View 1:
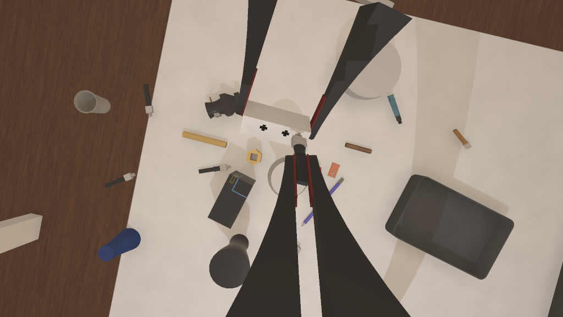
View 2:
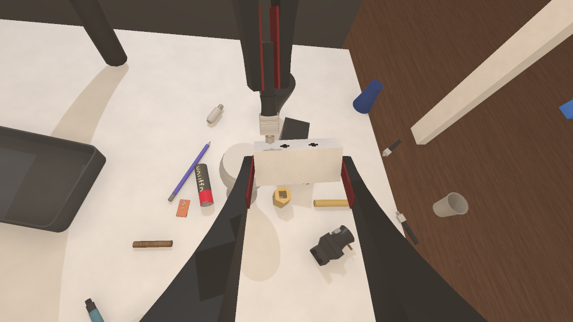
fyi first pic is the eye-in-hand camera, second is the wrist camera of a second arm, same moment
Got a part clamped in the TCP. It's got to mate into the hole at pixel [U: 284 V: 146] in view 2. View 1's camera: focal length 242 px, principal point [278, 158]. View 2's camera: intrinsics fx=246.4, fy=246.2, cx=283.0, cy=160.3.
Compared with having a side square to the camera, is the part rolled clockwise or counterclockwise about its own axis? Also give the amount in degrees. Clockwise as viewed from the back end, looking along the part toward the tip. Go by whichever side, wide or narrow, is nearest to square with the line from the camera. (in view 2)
Hard to tell from this view: somewhere between 10° clockwise and 44° counterclockwise. A closer look or another angle would help.

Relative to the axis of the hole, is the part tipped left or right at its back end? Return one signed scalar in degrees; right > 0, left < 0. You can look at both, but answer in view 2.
0

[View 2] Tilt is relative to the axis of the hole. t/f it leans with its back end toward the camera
true

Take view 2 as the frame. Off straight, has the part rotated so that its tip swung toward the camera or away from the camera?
Away from the camera

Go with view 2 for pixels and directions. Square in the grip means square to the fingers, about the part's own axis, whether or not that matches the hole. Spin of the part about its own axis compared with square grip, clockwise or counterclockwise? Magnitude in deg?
Can't tell exactly from this view: probably between 28° clockwise and 15° counterclockwise. I'd look again from closer, or from another side.

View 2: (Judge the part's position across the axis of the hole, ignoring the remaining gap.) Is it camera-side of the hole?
Yes.

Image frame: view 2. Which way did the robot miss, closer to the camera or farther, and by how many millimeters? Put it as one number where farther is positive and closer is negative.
-6 mm

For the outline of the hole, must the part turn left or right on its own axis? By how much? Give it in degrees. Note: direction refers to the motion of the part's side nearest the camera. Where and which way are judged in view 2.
Can't tell exactly from this view: probably between 13° left and 29° right. A closer look or another angle would help.
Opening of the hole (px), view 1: [285, 133]
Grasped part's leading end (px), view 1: [298, 135]
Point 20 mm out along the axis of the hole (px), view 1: [285, 147]
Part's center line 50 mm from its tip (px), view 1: [301, 171]
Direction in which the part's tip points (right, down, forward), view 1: [0.02, -0.61, 0.80]
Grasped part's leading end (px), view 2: [270, 142]
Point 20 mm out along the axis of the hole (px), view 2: [284, 119]
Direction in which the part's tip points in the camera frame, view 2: [0.01, 0.87, 0.49]
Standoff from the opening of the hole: 5 mm
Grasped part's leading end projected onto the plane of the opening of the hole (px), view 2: [270, 149]
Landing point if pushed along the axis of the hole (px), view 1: [298, 131]

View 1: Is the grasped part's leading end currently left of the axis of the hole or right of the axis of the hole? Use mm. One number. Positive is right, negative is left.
12

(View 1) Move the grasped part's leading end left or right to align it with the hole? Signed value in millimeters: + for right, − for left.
-12

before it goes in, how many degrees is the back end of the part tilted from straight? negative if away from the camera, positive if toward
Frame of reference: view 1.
+4°

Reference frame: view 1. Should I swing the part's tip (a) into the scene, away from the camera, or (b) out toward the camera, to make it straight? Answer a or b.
b
